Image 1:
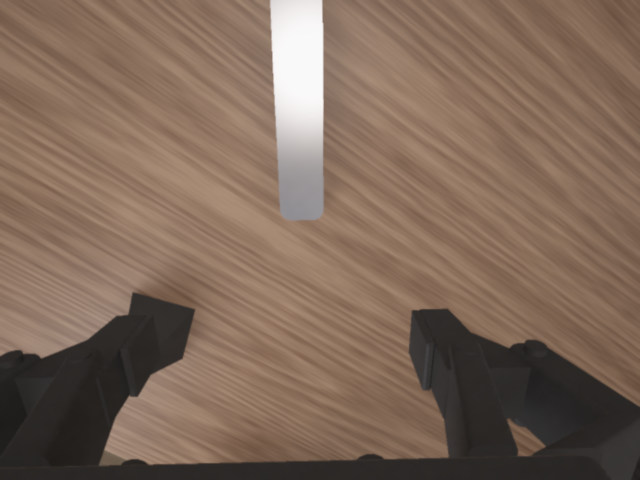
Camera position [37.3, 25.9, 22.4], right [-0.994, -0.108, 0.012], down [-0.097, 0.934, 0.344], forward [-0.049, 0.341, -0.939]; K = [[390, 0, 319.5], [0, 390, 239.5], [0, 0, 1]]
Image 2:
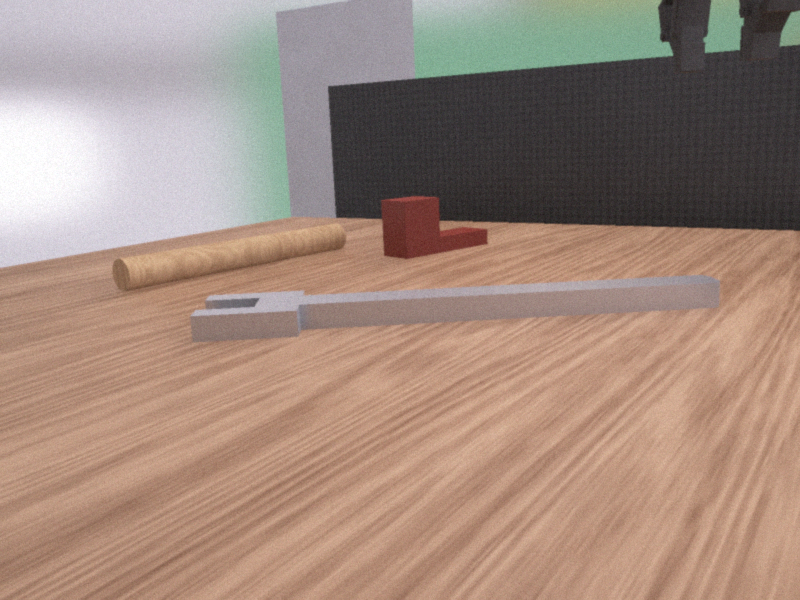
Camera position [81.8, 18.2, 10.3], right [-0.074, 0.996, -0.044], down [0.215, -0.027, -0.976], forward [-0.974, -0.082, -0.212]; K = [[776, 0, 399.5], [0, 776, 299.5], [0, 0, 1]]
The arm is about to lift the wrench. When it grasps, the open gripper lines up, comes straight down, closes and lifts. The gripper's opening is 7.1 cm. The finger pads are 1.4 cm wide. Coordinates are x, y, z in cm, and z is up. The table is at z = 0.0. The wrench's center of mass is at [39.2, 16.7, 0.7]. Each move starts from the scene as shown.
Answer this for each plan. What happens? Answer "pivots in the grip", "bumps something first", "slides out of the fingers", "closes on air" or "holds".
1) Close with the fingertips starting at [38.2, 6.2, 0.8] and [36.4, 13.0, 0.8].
bumps something first
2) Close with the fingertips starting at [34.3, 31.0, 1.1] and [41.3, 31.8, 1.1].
pivots in the grip
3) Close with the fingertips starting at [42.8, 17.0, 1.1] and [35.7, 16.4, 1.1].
holds
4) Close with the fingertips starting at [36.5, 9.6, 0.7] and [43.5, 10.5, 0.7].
pivots in the grip
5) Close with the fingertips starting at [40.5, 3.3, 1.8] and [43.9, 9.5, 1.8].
closes on air
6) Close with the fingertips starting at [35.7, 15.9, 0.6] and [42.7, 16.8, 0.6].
holds
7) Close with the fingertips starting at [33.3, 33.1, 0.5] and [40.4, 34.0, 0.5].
closes on air
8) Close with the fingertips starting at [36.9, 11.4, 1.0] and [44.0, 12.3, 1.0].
pivots in the grip
